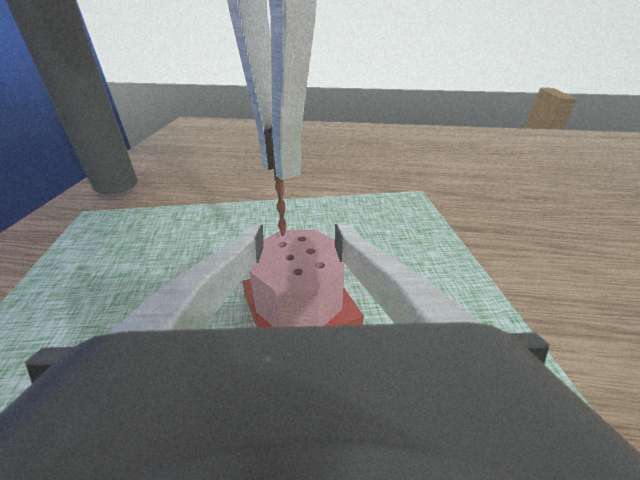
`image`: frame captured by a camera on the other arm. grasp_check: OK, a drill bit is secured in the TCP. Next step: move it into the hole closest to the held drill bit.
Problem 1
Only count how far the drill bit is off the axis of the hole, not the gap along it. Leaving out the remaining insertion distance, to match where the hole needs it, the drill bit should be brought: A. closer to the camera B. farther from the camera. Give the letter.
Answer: A

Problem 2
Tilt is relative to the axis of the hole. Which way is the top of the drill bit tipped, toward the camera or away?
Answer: toward

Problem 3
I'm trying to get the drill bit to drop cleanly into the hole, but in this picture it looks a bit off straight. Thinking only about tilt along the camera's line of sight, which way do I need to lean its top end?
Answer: Away from the camera
